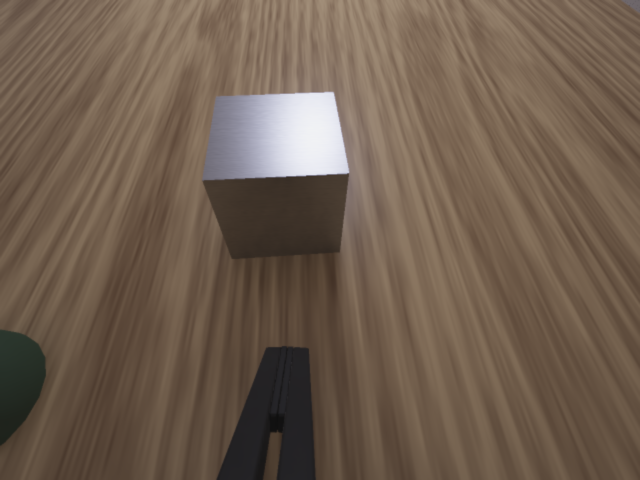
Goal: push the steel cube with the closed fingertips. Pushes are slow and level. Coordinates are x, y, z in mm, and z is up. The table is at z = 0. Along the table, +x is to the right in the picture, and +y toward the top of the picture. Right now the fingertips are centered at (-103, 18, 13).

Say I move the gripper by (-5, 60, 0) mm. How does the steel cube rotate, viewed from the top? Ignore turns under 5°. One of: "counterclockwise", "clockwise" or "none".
none

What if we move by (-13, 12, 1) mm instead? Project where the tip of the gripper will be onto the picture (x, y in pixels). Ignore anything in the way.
(253, 319)
